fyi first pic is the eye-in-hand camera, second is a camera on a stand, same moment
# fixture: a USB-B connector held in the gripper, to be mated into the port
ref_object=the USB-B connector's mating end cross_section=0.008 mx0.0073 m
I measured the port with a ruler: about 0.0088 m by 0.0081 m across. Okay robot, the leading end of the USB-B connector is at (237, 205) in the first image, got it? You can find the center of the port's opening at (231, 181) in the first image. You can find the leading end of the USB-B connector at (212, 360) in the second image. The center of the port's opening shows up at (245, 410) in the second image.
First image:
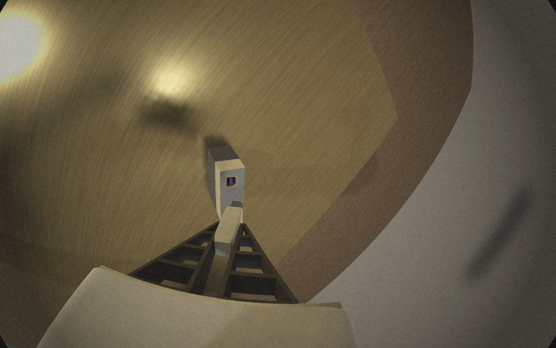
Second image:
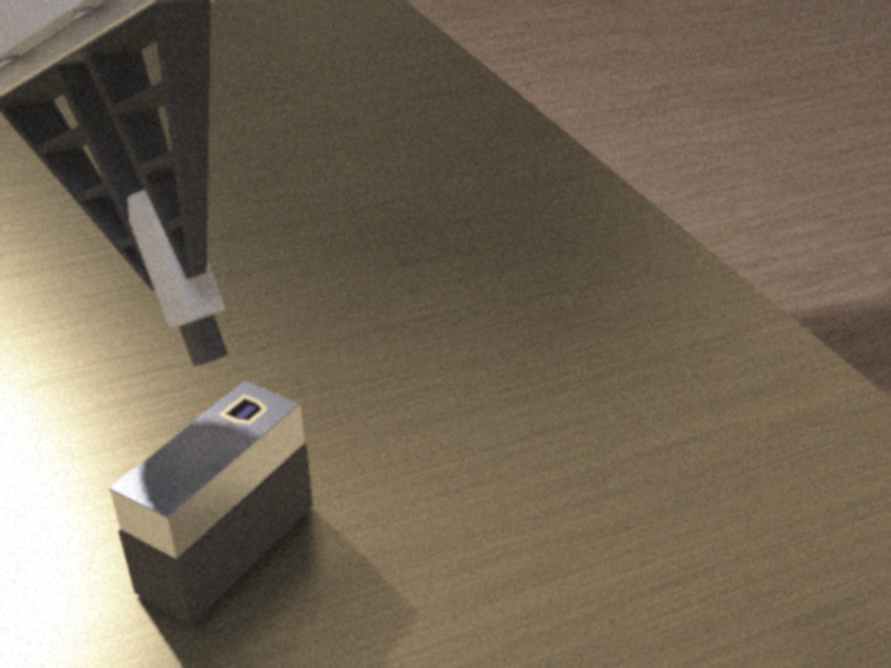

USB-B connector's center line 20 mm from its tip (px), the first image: (232, 220)
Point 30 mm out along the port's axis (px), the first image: (245, 205)
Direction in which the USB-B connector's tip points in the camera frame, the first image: [-0.01, -0.34, 0.94]
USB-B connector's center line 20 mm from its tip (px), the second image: (187, 290)
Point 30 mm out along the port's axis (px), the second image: (232, 325)
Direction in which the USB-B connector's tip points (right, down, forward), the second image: [0.31, 0.94, 0.13]
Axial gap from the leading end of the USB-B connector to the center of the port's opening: 21.4 mm
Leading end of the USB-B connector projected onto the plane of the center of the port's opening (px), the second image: (222, 420)
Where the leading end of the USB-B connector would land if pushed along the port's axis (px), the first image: (228, 188)
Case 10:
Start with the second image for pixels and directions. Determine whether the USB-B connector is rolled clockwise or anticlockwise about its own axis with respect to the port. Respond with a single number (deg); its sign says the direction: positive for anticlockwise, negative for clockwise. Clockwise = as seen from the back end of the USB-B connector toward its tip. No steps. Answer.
1.5
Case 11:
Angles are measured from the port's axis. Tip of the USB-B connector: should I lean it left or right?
Left.
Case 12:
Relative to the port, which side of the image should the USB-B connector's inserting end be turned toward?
Left
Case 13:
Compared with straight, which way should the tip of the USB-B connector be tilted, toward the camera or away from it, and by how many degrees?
Away from the camera, 31.6°
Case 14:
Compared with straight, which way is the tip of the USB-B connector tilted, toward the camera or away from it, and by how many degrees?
Toward the camera, 31.6°
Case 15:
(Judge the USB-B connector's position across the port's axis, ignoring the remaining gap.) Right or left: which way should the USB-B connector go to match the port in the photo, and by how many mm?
Right, 6.6 mm
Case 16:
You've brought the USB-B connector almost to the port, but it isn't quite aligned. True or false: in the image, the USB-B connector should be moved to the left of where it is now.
False
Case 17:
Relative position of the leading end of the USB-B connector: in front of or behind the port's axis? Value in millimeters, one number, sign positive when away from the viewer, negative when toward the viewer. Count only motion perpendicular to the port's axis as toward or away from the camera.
-2.9
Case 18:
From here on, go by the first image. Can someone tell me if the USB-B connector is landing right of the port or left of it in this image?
It's landing left of it.
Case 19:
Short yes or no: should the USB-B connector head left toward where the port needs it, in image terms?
No
